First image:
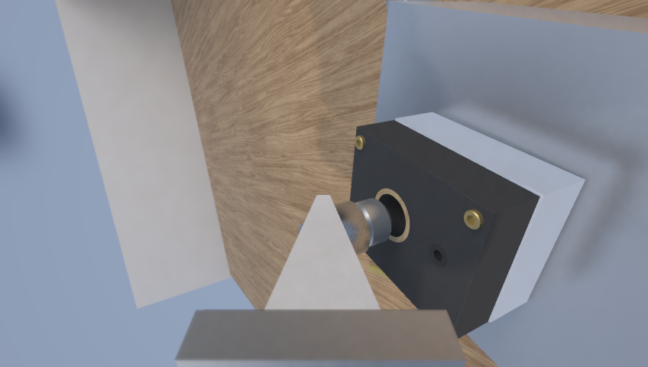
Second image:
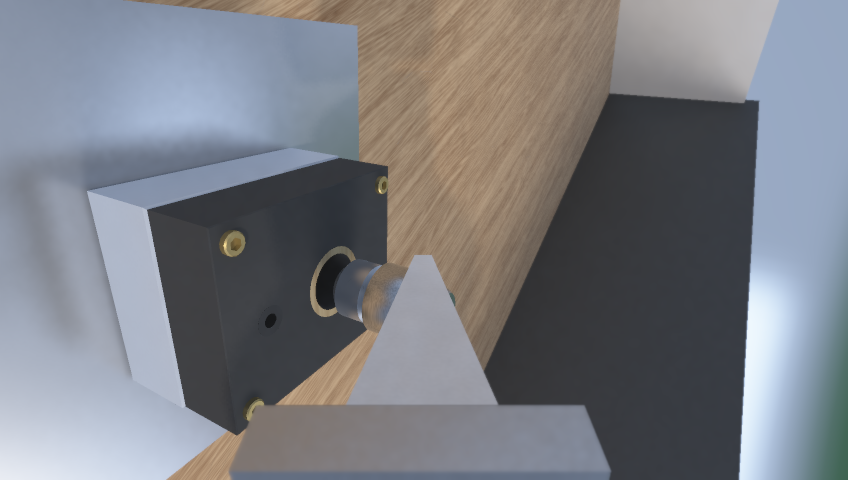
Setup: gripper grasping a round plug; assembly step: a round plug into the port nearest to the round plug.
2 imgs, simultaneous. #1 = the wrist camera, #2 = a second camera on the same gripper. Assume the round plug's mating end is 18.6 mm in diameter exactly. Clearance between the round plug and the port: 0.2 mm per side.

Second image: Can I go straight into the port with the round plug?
Yes. It's lined up and straight, so push it straight in.
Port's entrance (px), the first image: (390, 215)
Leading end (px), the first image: (382, 218)
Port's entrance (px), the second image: (334, 281)
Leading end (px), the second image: (346, 285)
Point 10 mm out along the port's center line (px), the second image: (359, 289)
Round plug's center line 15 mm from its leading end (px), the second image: (385, 297)
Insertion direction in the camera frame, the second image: [-0.88, -0.21, 0.43]
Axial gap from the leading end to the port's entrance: 4.6 mm
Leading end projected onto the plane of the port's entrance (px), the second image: (334, 281)
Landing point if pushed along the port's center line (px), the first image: (390, 215)
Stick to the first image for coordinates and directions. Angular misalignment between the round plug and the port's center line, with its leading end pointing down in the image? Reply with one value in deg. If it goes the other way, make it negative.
0
